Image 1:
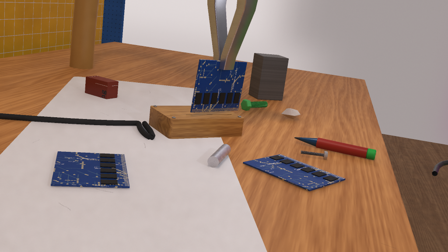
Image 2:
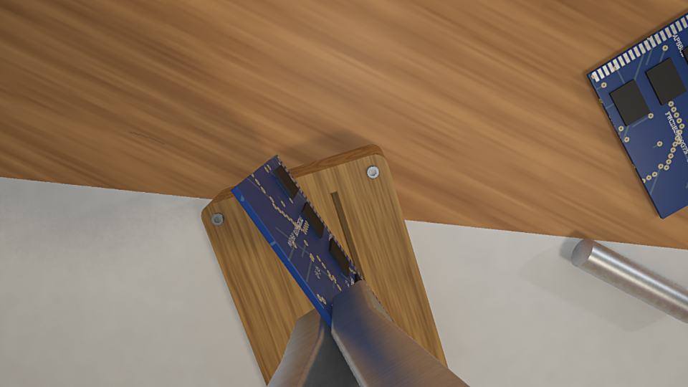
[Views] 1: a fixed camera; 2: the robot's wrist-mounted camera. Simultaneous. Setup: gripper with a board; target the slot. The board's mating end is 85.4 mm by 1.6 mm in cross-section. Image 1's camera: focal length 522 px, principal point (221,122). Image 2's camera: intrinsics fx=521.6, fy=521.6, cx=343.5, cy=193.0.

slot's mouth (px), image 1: (201,114)
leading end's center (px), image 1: (215,111)
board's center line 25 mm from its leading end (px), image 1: (218,91)
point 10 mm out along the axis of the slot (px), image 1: (202,106)
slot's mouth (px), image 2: (370,305)
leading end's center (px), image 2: (347,259)
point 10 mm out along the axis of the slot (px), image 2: (371,319)
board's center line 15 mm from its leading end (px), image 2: (348,274)
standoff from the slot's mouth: 3 mm
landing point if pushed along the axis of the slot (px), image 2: (347,256)
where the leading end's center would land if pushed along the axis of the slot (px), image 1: (214,113)
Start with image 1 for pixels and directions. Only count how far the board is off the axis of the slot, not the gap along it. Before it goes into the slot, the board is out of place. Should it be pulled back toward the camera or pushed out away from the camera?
Pulled back
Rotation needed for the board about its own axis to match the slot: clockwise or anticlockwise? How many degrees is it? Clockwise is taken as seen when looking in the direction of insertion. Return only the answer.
17 deg clockwise
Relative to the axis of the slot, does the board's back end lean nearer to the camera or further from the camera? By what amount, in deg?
1 deg further
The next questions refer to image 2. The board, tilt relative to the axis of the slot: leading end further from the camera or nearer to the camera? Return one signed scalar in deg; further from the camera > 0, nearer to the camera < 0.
3
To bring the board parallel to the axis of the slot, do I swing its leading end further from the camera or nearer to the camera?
nearer
